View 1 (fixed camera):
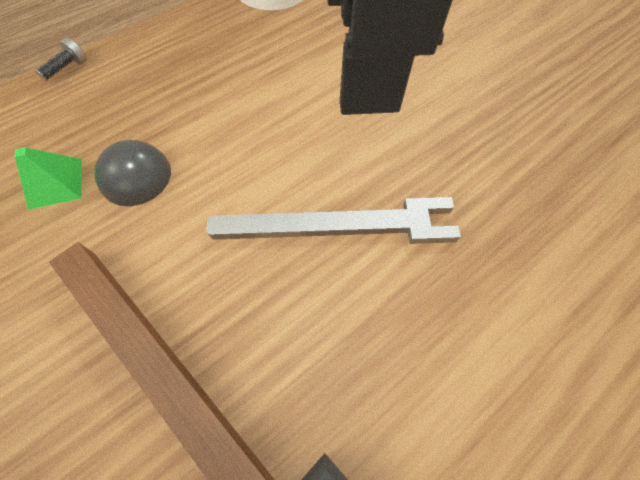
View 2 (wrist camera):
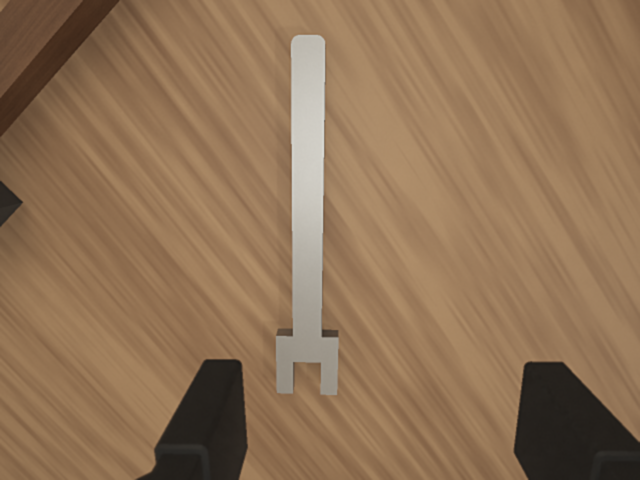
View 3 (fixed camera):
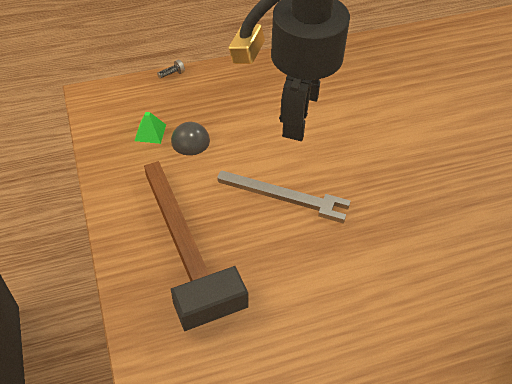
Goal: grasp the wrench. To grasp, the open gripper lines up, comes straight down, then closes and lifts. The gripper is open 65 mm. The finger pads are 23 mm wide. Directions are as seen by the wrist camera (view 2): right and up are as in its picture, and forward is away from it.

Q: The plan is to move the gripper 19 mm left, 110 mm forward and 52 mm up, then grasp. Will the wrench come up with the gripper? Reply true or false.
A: false
